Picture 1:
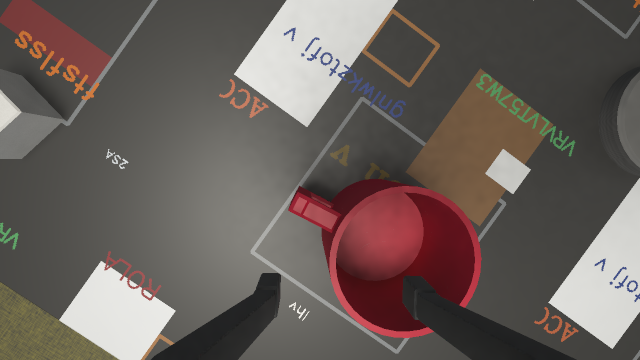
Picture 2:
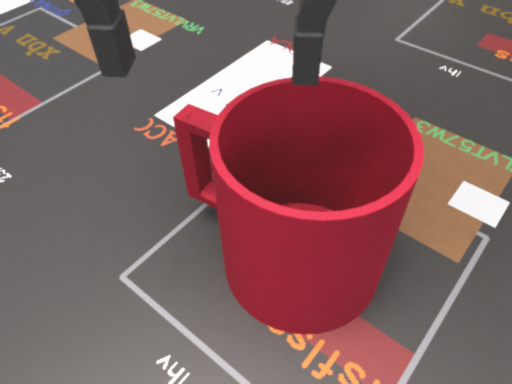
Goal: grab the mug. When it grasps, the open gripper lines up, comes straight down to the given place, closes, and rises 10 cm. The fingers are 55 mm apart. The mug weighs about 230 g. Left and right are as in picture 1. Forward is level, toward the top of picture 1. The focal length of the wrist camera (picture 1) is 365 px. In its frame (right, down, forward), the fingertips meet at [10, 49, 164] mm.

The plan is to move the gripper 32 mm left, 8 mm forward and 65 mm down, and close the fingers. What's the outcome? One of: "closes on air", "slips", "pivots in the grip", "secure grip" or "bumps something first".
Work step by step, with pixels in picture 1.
Open fingertips: [235, 240] and [323, 242]
Their height above the table: 55 mm
Way in: a finger hits the mug at [336, 254].
Answer: bumps something first

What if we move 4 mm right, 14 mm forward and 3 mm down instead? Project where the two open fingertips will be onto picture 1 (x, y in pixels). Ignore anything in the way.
[290, 254] and [409, 256]

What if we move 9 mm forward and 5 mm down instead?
[281, 263] and [400, 265]

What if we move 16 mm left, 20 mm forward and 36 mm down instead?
[254, 228] and [355, 231]

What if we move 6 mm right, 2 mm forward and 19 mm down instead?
[294, 270] and [403, 272]
